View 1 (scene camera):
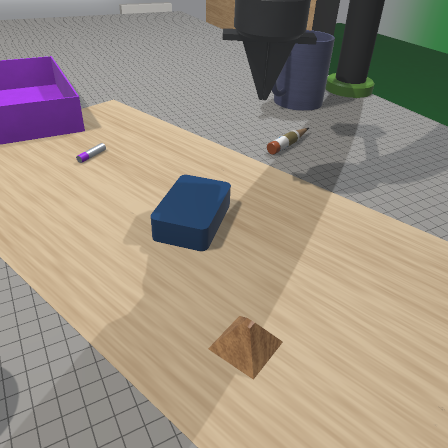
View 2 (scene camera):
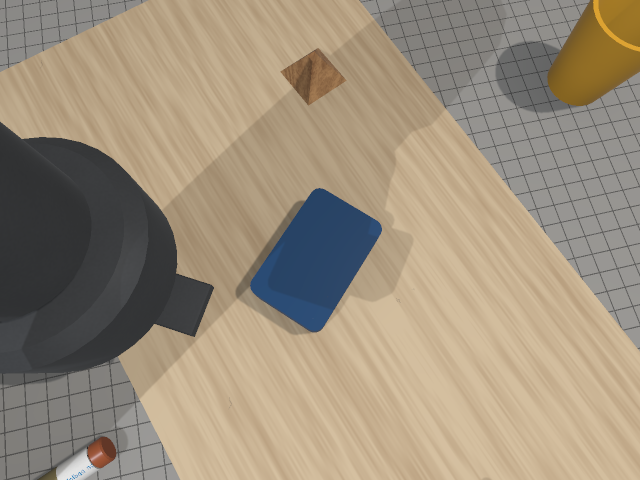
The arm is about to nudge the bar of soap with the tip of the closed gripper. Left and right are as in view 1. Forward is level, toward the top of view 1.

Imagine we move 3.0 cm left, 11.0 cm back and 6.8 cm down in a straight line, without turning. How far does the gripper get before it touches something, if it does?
All the way
